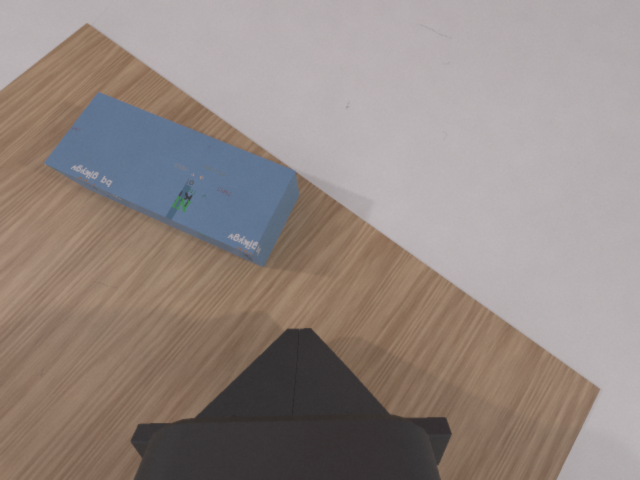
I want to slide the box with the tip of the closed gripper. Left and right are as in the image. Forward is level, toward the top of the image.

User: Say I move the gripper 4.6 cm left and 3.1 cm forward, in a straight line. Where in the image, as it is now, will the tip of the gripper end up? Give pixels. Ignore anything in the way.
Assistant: (208, 267)

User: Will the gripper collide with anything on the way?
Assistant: No.

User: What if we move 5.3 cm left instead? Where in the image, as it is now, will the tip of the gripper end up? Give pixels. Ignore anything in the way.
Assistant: (185, 334)
